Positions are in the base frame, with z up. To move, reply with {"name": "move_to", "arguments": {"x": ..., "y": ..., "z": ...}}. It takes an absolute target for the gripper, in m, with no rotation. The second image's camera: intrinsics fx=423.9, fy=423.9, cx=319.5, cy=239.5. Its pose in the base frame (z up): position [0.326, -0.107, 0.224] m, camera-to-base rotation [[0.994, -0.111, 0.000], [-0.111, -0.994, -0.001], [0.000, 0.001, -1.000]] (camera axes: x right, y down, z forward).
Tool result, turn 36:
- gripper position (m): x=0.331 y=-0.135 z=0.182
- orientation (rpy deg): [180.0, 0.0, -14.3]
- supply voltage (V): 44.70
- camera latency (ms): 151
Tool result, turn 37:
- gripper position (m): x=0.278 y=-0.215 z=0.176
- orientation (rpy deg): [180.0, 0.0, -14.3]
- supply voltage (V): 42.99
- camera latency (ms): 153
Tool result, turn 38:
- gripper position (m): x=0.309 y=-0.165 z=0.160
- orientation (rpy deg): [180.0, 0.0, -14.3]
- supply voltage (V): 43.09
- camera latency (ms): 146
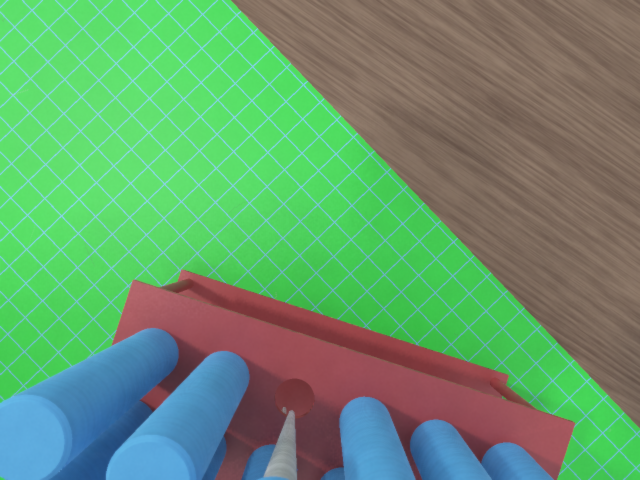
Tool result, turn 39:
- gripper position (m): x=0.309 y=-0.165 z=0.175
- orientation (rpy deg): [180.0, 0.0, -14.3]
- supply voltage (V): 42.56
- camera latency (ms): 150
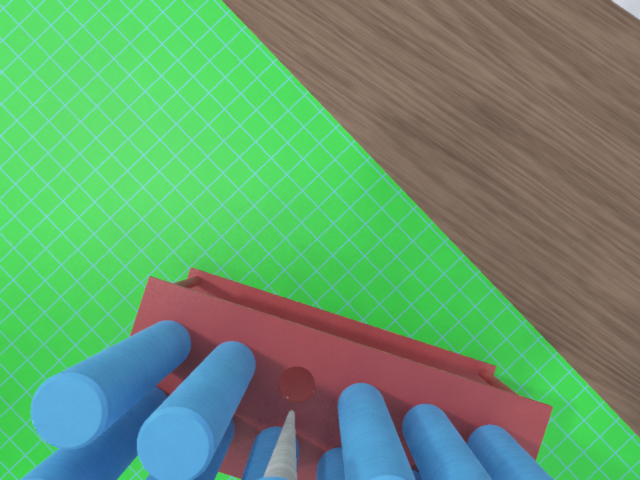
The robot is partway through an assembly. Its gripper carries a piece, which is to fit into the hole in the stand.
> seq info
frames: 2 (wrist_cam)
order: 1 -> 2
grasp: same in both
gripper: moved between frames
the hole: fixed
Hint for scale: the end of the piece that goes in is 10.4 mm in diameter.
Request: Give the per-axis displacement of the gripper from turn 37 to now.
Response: x=0.031 y=0.050 z=-0.001

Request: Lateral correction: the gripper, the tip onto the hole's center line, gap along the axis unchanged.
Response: {"name": "move_to", "arguments": {"x": 0.310, "y": -0.164, "z": 0.175}}
